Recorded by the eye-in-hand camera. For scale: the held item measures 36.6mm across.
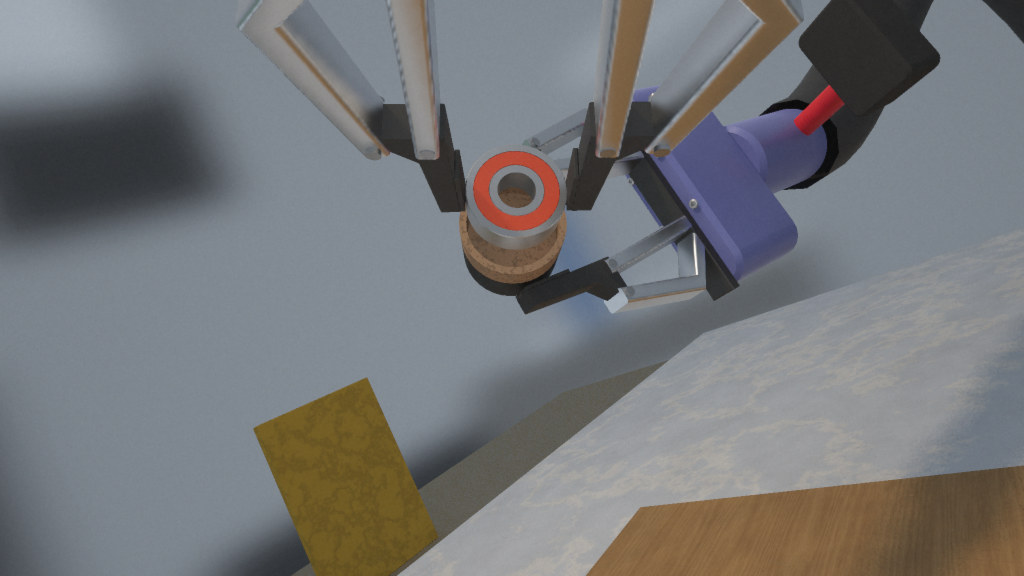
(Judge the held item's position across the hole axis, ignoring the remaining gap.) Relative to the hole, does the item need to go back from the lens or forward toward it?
Forward toward the lens, 2.5 mm.
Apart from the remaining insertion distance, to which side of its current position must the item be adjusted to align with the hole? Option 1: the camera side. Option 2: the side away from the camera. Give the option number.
1
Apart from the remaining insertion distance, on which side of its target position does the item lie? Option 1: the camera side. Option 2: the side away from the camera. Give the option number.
2
